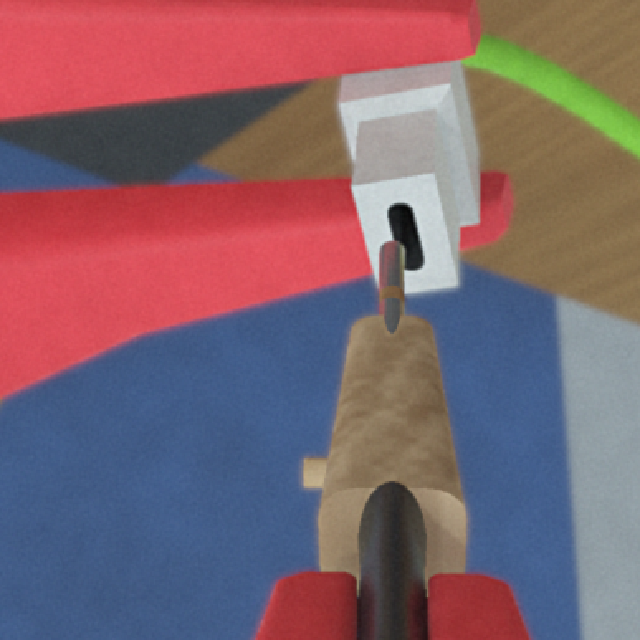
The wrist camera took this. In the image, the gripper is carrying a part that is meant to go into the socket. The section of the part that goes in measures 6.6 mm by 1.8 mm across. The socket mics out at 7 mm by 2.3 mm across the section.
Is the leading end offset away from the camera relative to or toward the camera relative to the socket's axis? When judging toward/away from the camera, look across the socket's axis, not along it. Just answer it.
toward
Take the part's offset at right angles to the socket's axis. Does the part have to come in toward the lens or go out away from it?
out
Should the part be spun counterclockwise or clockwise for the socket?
Counterclockwise
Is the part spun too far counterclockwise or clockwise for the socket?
Clockwise
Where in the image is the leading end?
x=391, y=275
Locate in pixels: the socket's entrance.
x=406, y=237
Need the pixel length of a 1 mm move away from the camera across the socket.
10.1
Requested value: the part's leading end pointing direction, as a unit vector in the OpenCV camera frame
[0.09, -0.63, 0.77]
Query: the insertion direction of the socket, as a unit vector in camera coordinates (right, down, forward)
[0.13, -0.63, 0.76]
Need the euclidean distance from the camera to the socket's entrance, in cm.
13.3 cm
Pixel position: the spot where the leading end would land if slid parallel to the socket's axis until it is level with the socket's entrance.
x=397, y=191
